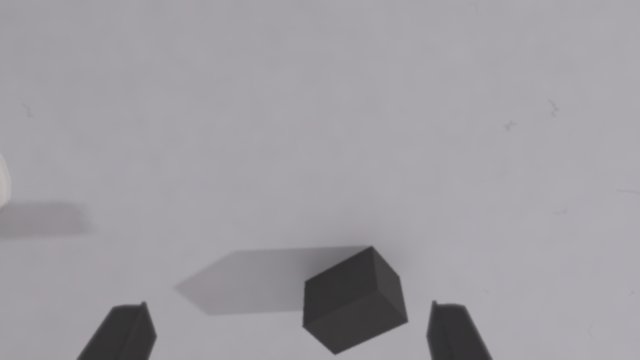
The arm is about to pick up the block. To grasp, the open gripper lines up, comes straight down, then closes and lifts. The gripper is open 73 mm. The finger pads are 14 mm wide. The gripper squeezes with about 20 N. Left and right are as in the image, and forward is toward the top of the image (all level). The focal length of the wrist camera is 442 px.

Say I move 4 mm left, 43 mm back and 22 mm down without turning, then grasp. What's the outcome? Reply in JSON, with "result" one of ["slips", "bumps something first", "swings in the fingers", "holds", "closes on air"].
{"result": "closes on air"}

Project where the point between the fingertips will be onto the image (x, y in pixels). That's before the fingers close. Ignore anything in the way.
(287, 350)

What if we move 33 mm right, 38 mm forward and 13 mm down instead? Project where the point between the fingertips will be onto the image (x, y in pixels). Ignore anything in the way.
(424, 172)

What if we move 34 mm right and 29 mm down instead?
(403, 246)
